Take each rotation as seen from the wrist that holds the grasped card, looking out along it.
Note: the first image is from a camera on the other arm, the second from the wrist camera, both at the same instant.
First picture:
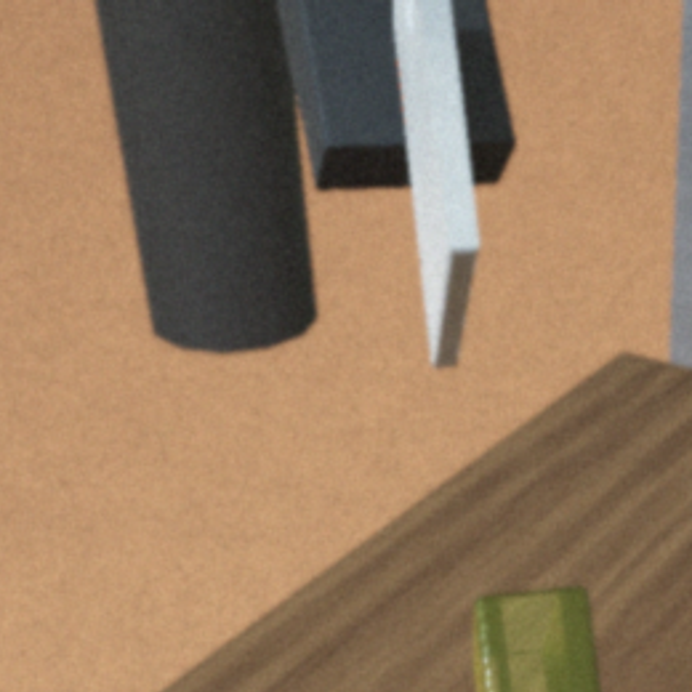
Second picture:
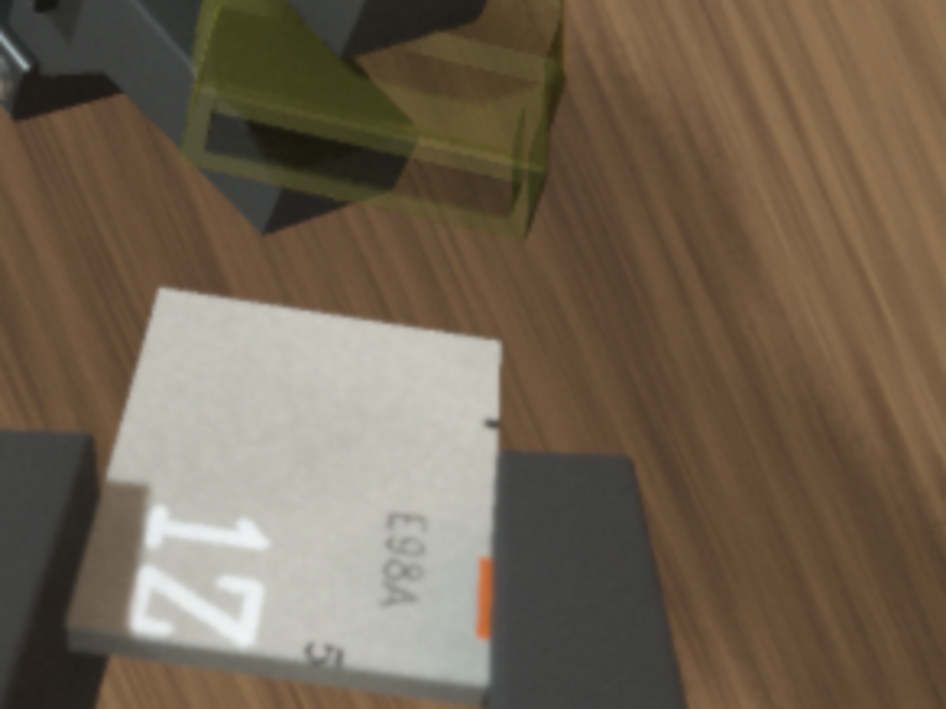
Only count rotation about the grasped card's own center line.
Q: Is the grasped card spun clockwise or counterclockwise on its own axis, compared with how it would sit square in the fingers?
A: Clockwise
